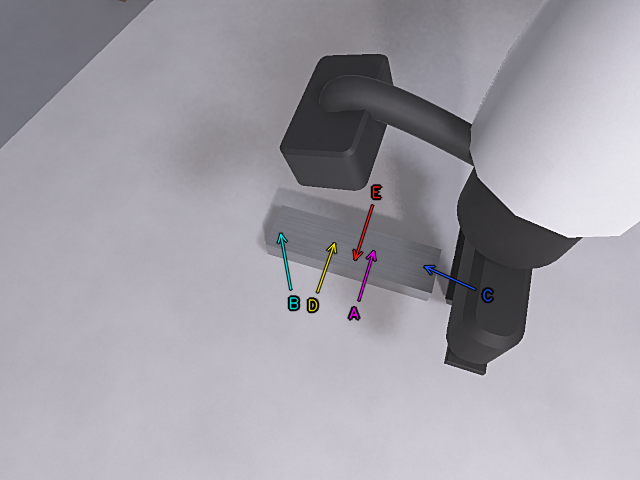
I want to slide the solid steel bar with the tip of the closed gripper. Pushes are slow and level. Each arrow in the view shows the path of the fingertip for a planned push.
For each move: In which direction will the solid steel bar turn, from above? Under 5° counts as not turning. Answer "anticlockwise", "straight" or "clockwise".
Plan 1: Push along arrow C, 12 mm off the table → straight
